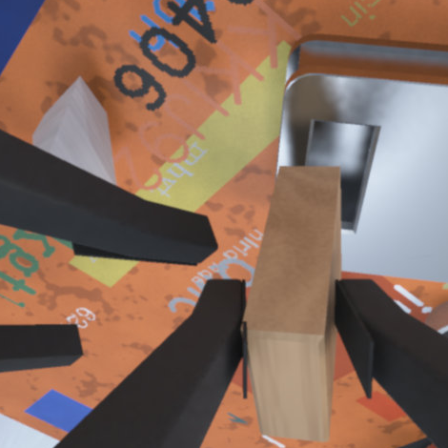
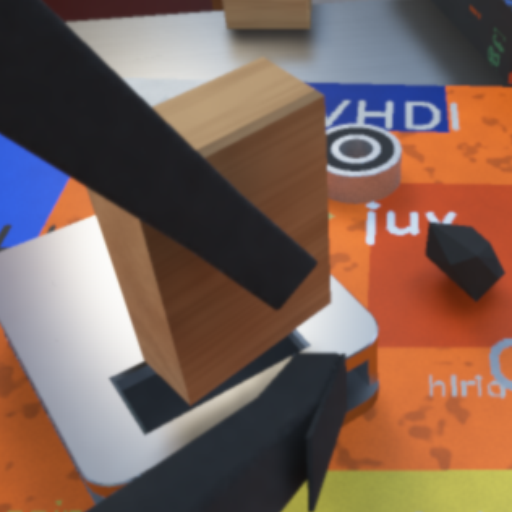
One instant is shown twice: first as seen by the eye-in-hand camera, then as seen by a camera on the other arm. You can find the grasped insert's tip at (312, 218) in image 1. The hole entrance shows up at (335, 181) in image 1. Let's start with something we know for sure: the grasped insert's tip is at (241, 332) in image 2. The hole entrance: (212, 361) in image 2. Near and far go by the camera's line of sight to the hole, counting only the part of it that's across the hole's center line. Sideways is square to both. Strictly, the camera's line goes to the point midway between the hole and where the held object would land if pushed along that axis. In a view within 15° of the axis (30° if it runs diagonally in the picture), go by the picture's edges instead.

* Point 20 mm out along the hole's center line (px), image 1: (335, 223)
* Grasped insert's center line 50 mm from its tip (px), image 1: (294, 349)
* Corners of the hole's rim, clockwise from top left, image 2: (114, 378), (268, 302), (306, 345), (147, 430)
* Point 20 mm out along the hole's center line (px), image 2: (199, 305)
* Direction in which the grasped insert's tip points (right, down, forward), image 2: [-0.08, 0.69, 0.72]
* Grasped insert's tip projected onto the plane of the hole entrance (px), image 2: (247, 364)
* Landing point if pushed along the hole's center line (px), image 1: (313, 194)

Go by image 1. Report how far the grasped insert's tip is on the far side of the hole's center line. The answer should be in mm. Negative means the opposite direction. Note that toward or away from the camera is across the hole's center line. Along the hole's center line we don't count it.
5.5

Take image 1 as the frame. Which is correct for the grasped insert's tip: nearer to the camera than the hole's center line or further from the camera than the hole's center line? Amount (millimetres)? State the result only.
Further, 5.5 mm

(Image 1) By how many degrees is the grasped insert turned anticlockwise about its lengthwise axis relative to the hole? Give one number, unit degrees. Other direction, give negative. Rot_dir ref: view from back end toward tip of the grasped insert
9

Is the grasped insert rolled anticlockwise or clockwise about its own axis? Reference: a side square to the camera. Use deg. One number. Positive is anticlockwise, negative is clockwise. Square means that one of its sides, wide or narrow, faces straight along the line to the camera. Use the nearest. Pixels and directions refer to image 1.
8

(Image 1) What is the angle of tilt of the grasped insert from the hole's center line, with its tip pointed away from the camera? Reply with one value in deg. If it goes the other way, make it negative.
1

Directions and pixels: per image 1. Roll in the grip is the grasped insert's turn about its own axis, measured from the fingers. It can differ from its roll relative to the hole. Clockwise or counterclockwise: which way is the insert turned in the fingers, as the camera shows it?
counterclockwise

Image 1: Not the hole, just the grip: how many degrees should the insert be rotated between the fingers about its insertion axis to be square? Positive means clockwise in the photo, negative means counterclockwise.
7°

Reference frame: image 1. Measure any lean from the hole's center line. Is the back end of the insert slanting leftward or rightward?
It slants leftward.

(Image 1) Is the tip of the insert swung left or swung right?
It's swung right.

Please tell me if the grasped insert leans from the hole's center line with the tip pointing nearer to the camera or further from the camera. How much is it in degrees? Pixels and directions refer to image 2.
Further, 4 degrees
